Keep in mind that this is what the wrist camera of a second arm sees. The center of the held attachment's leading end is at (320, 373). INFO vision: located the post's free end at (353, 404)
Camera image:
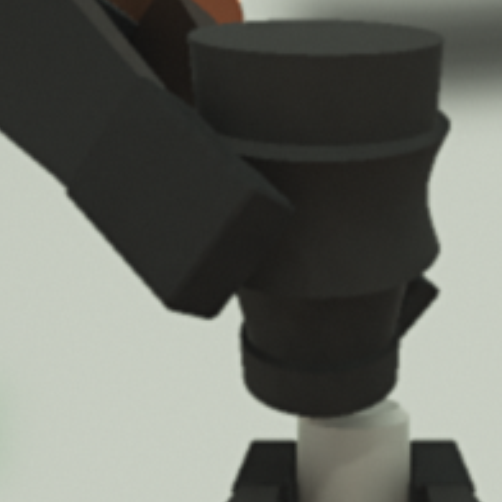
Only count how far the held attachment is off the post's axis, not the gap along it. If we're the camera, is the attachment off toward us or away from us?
toward us
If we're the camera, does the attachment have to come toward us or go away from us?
away from us
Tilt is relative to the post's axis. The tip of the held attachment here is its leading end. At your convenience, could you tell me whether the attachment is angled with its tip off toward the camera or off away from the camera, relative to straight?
Away
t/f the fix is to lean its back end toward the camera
false
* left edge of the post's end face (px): (306, 405)
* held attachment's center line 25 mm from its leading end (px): (319, 240)
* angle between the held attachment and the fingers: 70 deg
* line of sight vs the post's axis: 78 deg
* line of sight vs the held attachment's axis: 57 deg
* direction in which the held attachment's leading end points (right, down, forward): [-0.02, 0.81, 0.59]
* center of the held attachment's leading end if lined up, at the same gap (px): (353, 366)
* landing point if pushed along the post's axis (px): (321, 413)
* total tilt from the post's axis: 23 deg
